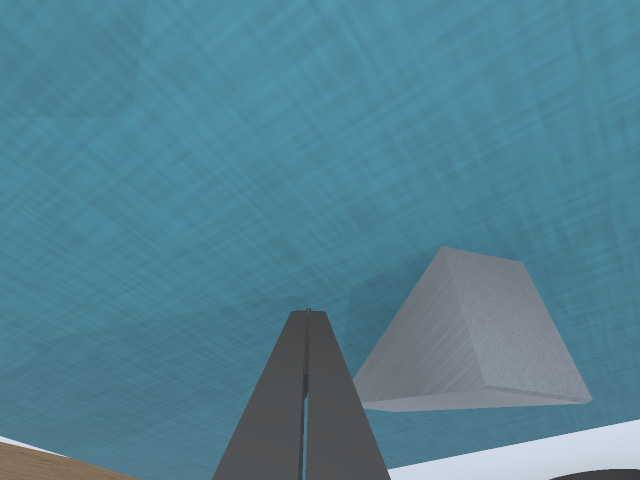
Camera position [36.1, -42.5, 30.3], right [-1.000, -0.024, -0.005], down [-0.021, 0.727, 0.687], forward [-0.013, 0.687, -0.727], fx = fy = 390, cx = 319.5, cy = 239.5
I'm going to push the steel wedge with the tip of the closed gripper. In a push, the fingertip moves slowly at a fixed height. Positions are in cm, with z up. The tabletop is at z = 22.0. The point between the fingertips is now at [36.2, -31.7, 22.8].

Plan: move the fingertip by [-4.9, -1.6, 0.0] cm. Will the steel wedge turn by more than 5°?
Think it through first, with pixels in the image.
The push goes from [308, 321] to [472, 292].
In the image, it goes mostly right.
The center of mass is at [437, 359]. Projected to the push's height, it's at [433, 341].
The push's line passes above the center of mass.
Pushing right, above the center of mass, turns it clockwise.
Answer: Yes
